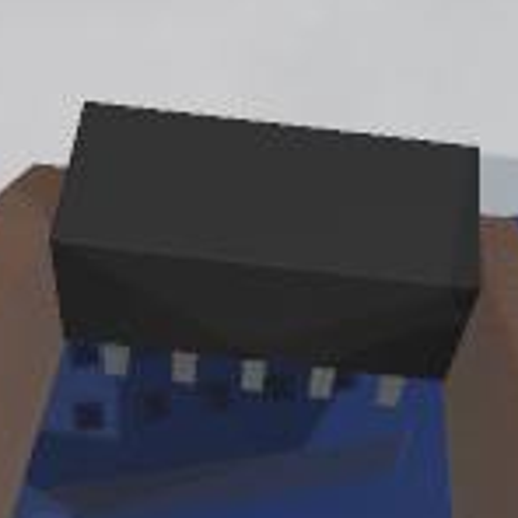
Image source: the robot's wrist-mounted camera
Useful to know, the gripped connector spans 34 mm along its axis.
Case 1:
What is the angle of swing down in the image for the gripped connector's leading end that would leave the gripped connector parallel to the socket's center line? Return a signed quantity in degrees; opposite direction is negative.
-13.4
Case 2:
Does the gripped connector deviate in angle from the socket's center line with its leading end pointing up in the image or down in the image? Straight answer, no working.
down
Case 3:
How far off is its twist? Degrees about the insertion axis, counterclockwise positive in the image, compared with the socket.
-13.5
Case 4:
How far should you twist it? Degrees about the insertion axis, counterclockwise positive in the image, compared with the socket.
+13.5
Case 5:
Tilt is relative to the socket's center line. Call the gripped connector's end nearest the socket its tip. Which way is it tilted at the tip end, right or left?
left
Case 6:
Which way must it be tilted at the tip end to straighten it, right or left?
right
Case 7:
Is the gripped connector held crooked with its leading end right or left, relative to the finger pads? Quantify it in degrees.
0.0°
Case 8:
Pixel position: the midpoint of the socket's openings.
(212, 363)
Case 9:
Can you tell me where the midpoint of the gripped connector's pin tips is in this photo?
(256, 349)
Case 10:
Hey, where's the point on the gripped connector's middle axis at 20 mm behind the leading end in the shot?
(266, 263)
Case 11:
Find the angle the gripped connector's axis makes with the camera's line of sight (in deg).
27.0
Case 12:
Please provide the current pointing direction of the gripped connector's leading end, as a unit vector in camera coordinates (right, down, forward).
[-0.09, 0.62, 0.78]
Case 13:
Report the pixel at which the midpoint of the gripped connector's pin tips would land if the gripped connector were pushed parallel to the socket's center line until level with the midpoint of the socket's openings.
(260, 367)
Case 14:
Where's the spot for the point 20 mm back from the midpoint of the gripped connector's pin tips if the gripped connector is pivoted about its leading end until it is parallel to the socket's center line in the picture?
(245, 304)
